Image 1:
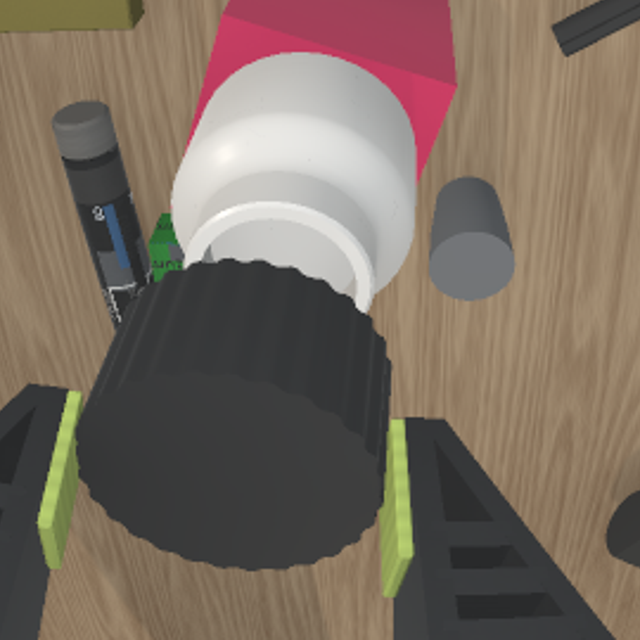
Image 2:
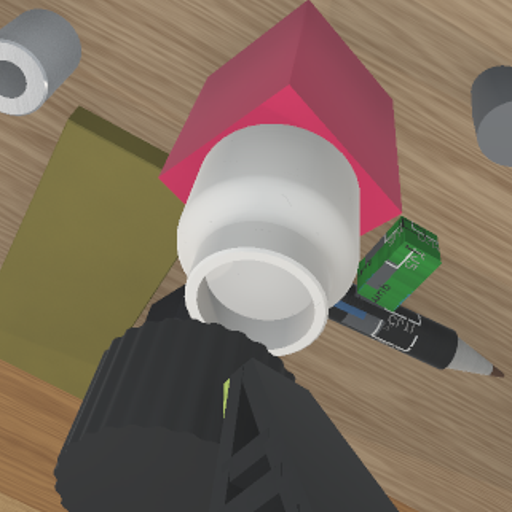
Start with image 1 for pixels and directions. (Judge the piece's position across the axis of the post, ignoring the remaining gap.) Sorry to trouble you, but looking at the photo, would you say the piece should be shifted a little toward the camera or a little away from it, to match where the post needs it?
away

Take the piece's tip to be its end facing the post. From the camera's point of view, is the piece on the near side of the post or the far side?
The near side.
